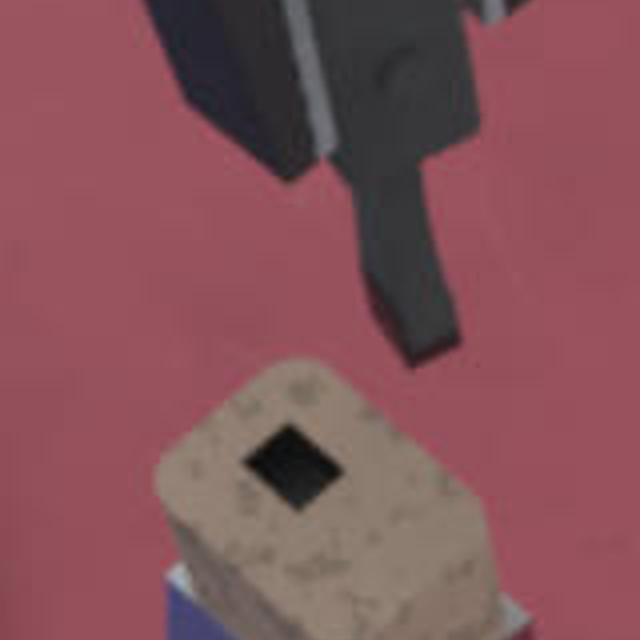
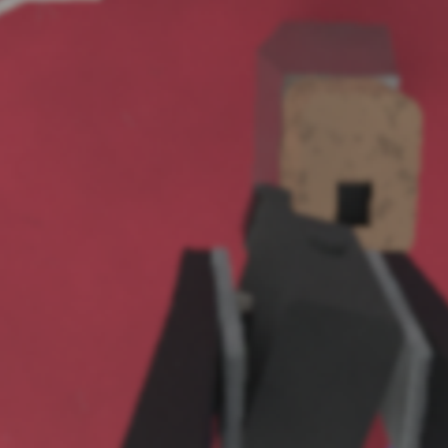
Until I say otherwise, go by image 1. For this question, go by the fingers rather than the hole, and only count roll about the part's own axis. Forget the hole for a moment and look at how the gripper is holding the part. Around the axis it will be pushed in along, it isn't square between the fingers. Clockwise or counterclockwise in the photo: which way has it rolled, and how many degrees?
clockwise, 14 degrees
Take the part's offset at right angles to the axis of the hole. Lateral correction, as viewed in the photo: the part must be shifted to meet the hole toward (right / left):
Left
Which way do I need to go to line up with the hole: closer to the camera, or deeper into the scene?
Closer to the camera.
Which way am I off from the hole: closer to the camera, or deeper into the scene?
Deeper into the scene.
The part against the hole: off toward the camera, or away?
away
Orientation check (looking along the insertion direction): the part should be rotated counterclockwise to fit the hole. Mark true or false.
True
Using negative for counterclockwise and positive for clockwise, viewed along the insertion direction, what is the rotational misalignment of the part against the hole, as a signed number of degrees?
+14°
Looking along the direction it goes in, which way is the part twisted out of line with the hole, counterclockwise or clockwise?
It's twisted 14° clockwise out of line.
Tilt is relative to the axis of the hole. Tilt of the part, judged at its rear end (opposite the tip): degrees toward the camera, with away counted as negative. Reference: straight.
-4°
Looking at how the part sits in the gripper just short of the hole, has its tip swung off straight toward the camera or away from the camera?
Its tip has swung 4° toward the camera.
